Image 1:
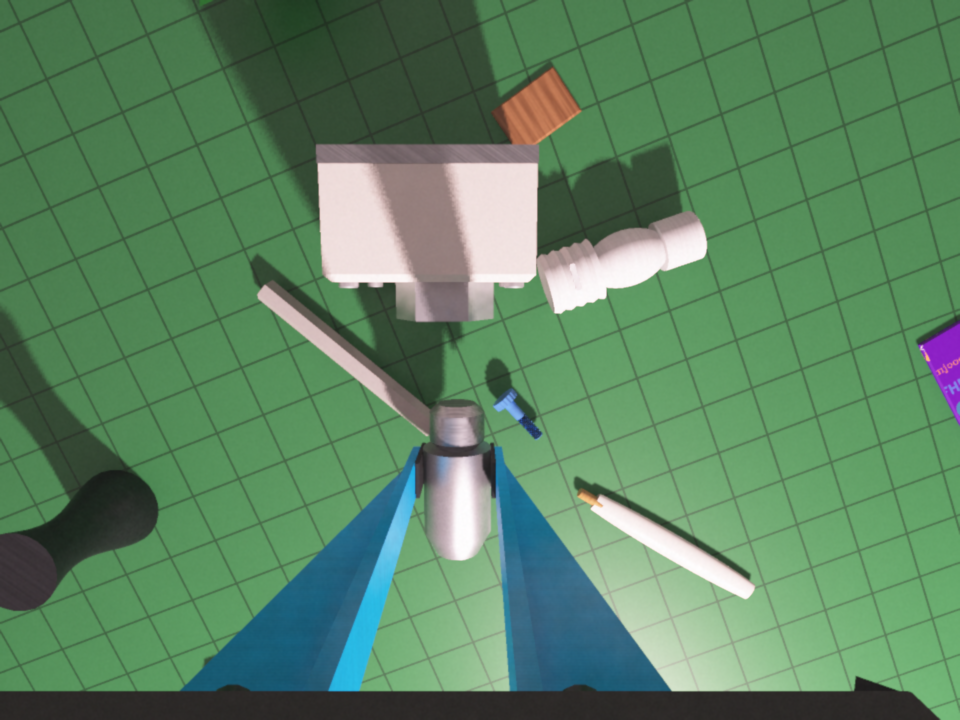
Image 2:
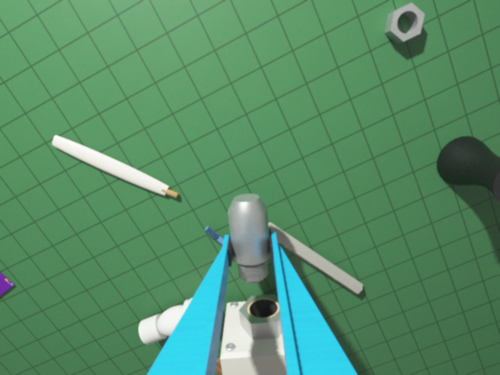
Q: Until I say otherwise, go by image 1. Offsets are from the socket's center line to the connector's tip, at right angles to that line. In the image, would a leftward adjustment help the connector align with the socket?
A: Yes
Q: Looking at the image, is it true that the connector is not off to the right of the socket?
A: No
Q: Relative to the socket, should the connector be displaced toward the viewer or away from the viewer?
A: Away from the viewer
